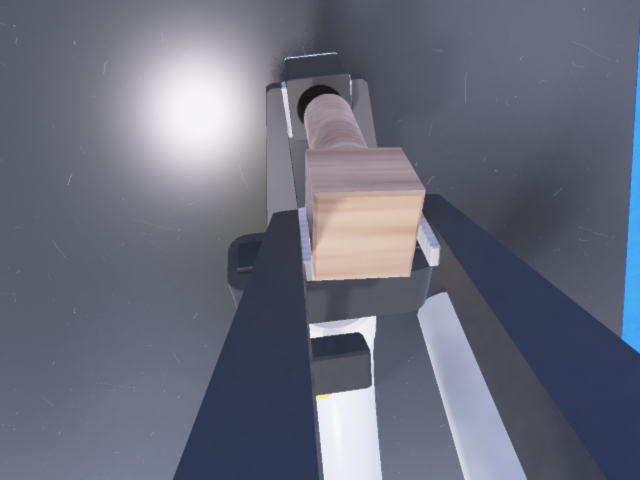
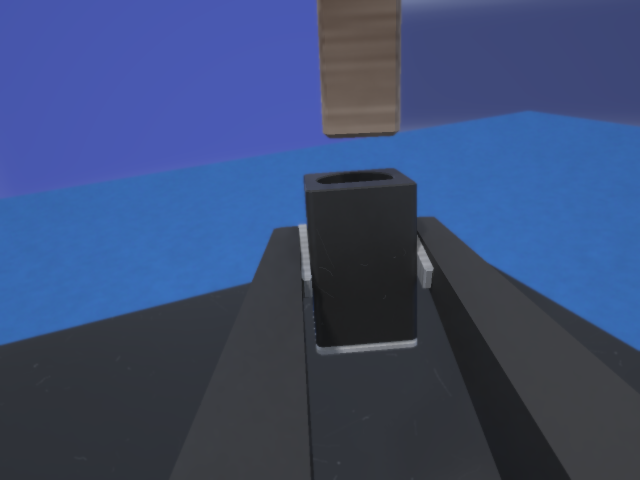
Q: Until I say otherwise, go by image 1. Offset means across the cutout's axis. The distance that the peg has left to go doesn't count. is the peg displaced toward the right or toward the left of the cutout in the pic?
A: toward the right

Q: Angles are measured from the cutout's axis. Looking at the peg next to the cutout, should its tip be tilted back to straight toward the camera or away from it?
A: Its tip should be tilted back away from the camera.

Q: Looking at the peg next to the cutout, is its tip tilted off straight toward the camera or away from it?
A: Its tip is tilted off toward the camera.

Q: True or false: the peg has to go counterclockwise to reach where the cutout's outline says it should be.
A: True.

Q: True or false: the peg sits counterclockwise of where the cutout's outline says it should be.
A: False.

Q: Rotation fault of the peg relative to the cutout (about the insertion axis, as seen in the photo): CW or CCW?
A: CW
